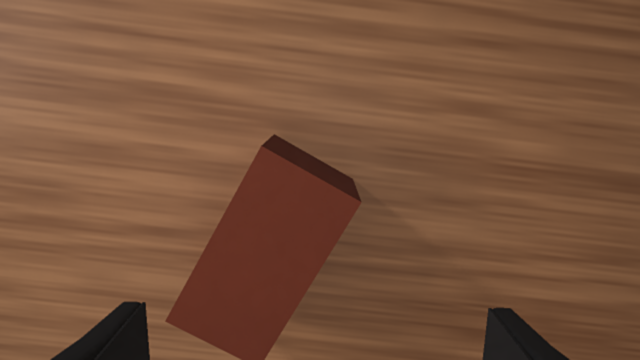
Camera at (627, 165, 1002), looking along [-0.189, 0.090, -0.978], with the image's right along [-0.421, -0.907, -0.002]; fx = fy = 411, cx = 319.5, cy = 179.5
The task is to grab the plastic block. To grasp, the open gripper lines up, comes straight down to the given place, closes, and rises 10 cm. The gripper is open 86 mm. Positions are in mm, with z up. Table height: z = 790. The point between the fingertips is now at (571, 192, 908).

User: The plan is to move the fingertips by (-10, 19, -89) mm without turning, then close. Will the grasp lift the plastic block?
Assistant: No.
